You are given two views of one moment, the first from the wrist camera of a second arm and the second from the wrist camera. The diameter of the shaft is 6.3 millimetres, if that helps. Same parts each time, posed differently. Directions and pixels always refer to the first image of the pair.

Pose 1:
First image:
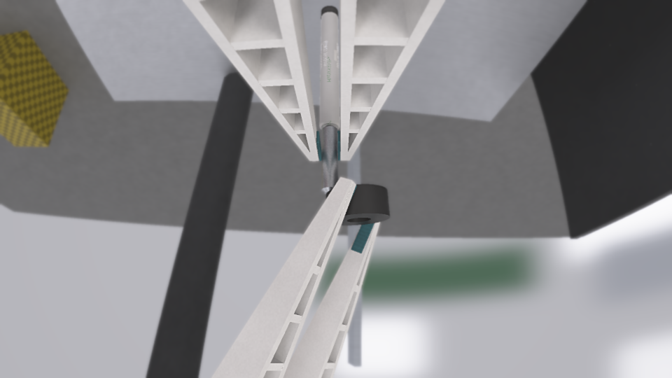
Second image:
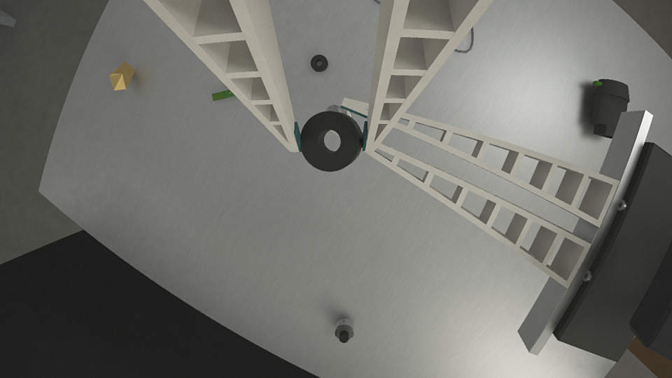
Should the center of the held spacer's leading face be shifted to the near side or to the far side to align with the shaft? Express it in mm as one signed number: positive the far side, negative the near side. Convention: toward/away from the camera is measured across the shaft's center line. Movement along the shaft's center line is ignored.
+4.4
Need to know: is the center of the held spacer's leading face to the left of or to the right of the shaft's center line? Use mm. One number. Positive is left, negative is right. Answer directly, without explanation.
-9.4

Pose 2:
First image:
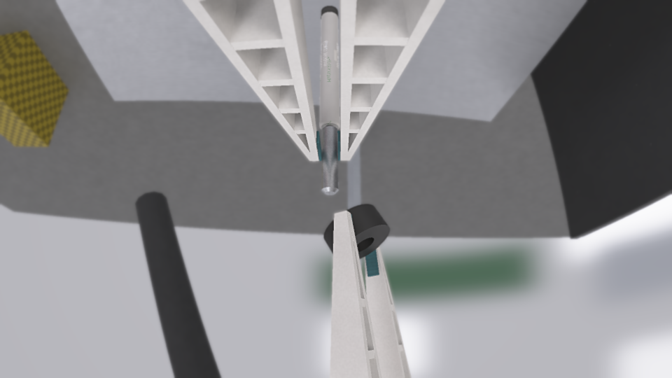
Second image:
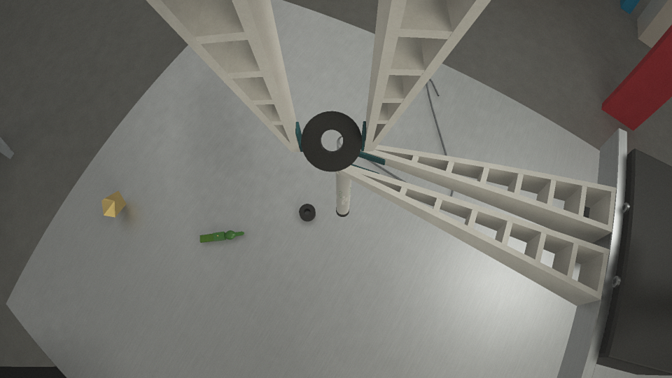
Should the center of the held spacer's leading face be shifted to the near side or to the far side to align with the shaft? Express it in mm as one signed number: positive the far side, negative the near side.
-2.3
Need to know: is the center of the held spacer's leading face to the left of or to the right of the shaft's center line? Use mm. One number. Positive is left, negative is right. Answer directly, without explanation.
-6.9
